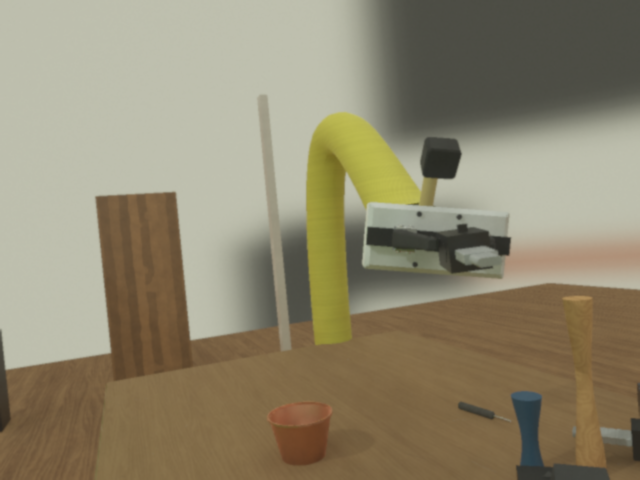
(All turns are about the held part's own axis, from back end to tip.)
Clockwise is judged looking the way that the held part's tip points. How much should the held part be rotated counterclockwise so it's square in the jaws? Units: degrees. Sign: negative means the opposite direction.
12

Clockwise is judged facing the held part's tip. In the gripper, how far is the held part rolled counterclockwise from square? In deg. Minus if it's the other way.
12

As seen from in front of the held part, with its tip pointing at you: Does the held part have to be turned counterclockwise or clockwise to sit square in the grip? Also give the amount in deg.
Clockwise, 12°

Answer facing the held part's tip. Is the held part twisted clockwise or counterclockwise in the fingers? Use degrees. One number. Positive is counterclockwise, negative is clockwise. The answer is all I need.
12
